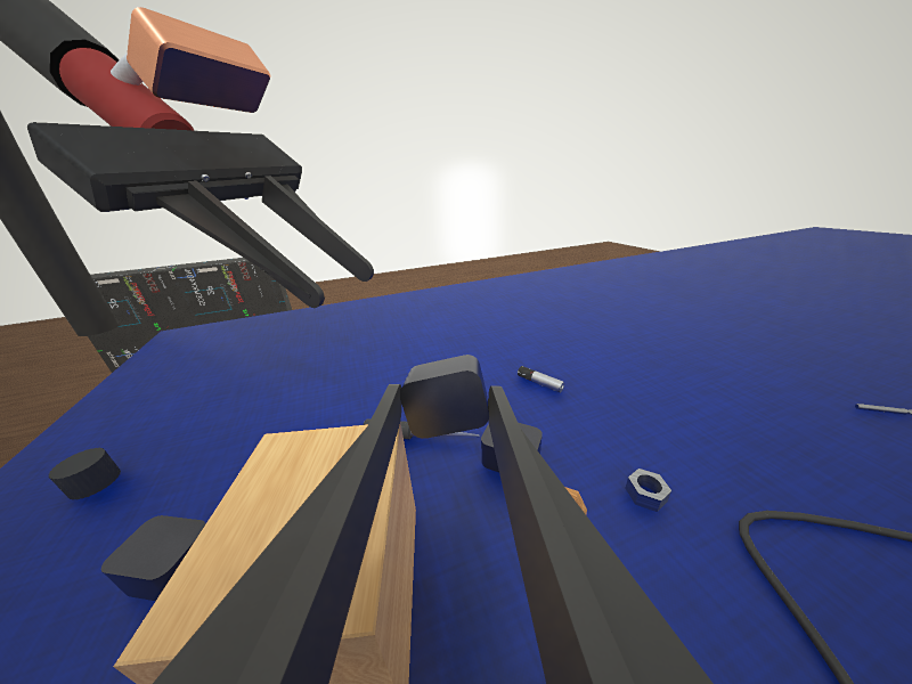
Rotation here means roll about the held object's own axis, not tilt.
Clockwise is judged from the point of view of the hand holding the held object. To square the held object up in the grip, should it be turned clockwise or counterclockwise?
clockwise

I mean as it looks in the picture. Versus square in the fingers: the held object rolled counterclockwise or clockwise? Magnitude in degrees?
counterclockwise, 16 degrees

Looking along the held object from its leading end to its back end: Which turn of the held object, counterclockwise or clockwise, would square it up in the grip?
counterclockwise

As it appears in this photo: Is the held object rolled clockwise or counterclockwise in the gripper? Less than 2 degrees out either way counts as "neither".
counterclockwise
